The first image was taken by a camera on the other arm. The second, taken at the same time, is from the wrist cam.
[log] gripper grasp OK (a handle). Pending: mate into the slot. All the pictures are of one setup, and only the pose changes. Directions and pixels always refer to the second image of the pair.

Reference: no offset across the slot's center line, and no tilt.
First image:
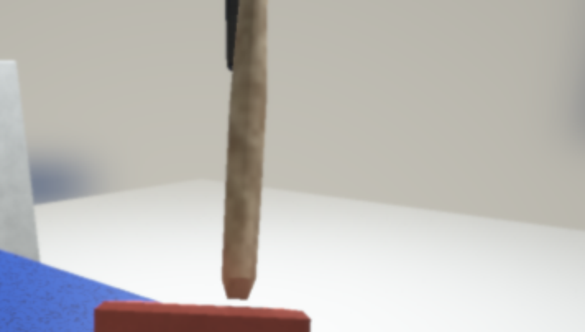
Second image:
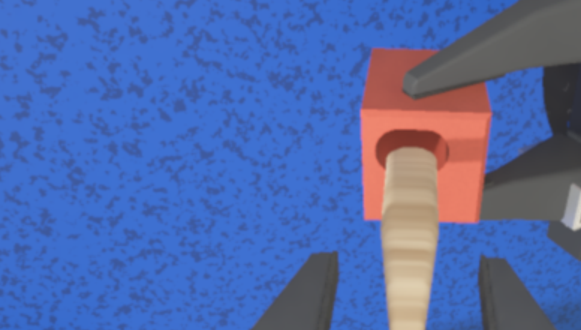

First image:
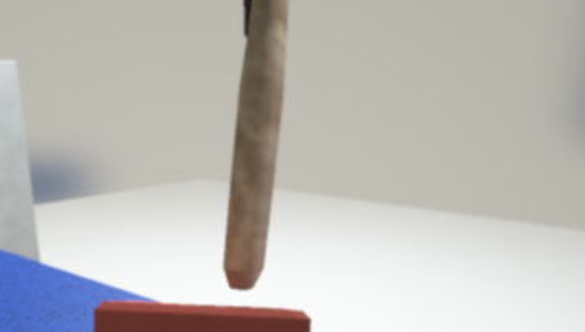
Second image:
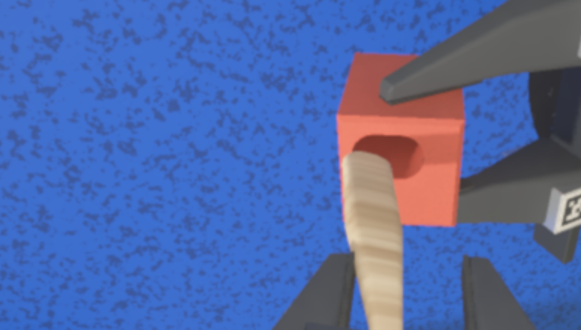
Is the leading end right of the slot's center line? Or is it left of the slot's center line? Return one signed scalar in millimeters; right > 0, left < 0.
-5.8

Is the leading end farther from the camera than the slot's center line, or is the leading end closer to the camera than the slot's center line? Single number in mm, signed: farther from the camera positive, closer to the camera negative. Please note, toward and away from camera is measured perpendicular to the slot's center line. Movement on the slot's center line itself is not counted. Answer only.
-0.1
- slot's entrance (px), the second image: [387, 157]
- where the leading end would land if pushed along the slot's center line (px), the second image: [367, 153]

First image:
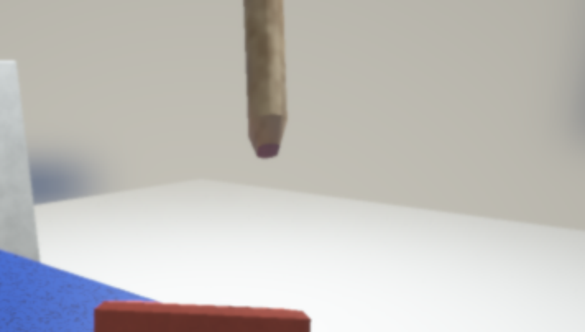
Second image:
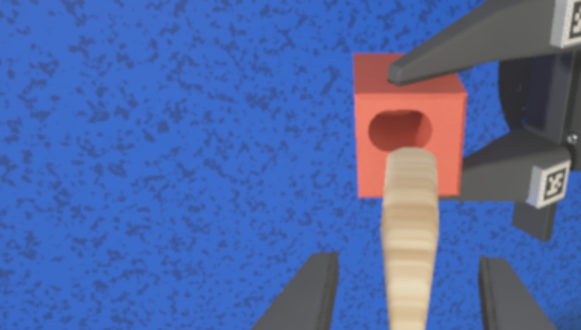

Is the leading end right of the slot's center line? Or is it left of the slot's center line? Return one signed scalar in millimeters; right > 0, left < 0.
1.8

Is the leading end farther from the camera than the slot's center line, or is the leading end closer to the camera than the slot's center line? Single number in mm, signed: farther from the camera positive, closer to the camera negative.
-3.9
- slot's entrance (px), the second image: [400, 131]
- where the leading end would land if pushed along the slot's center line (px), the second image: [403, 118]

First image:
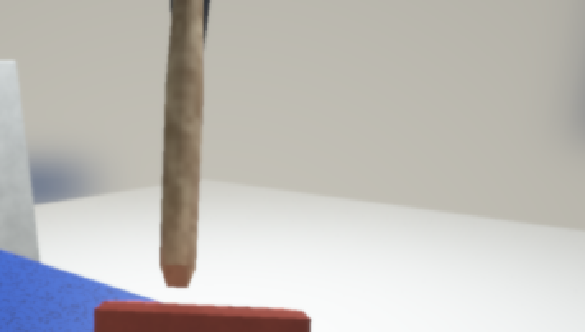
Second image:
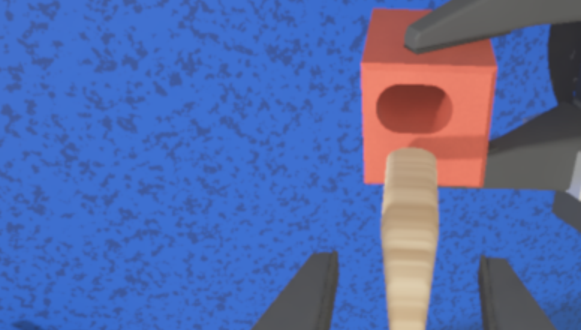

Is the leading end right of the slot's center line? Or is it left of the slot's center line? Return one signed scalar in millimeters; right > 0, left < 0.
-0.3

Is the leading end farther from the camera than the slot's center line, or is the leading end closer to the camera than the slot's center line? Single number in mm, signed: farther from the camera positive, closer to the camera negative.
11.5
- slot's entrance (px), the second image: [414, 109]
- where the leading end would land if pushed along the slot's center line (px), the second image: [412, 149]

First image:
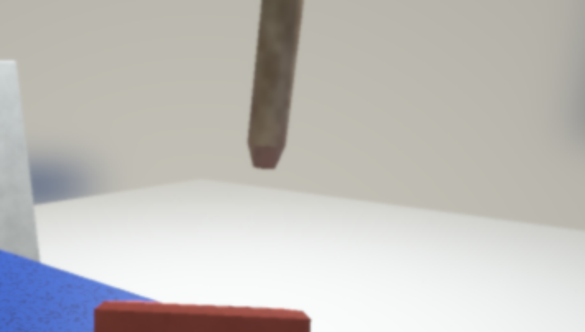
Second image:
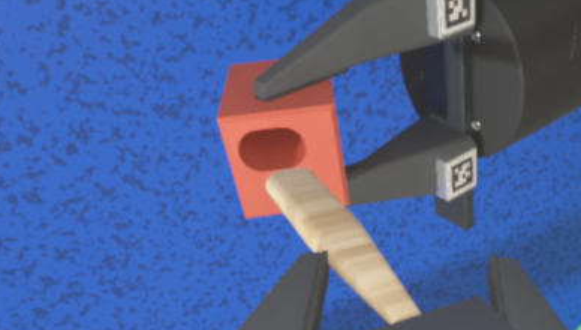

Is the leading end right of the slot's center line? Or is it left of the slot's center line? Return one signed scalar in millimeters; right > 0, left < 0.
4.1

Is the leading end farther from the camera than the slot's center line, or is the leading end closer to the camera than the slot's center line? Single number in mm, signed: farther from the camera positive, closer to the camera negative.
-4.6
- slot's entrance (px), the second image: [272, 149]
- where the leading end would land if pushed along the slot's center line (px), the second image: [286, 137]

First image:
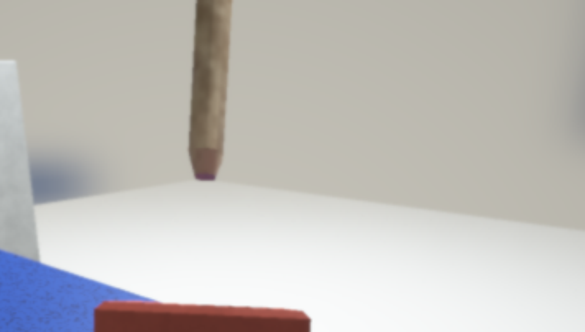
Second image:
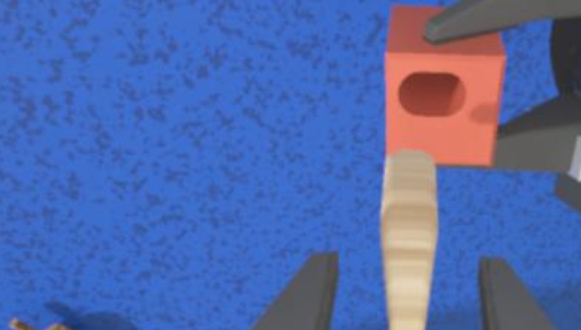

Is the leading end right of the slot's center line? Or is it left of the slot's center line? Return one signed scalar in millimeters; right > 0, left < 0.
-6.1

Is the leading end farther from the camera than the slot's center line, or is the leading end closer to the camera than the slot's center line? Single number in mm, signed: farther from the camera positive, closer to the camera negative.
7.1
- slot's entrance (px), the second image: [432, 94]
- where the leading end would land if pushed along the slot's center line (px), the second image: [411, 117]
